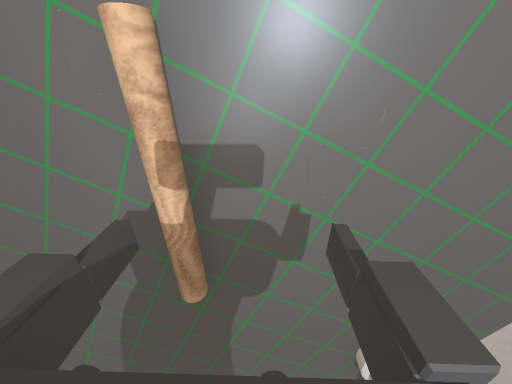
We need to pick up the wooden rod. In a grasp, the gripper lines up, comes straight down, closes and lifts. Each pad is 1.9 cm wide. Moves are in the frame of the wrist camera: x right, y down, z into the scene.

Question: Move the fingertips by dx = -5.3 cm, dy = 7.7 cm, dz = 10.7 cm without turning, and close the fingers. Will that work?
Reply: Yes.
